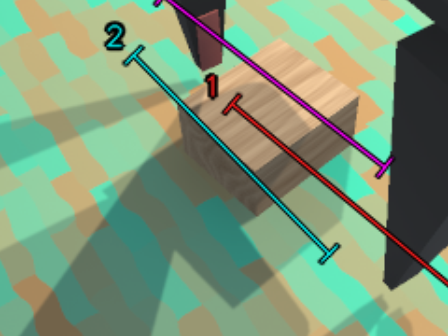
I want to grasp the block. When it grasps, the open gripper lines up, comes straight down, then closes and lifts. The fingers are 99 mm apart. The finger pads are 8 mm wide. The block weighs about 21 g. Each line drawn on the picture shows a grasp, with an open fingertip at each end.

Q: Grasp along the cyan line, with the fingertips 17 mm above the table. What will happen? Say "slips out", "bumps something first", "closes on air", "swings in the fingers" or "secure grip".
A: secure grip
